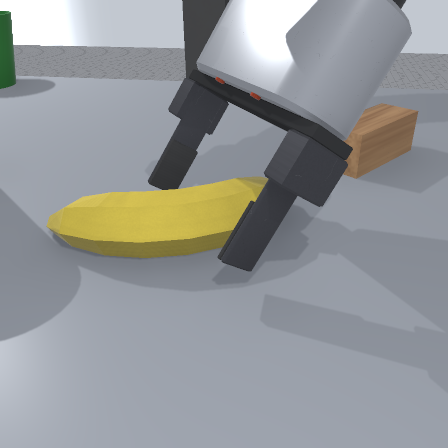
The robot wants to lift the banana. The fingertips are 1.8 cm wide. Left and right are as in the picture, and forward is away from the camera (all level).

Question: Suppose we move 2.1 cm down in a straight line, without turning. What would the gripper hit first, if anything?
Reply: The table
